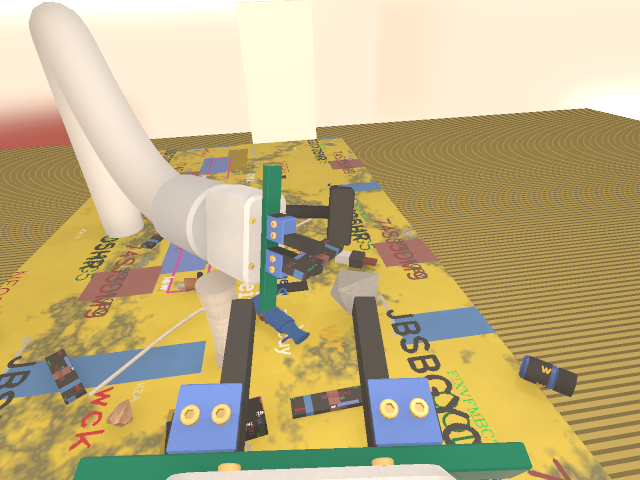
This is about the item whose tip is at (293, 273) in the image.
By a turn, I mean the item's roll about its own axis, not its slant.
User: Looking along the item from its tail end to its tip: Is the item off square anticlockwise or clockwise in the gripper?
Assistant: anticlockwise

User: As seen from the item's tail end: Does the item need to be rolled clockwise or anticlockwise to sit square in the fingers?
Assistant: clockwise

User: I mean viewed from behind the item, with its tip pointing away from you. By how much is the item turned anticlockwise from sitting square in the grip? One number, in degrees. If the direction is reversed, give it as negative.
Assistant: 11

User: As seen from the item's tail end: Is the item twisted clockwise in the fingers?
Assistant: no
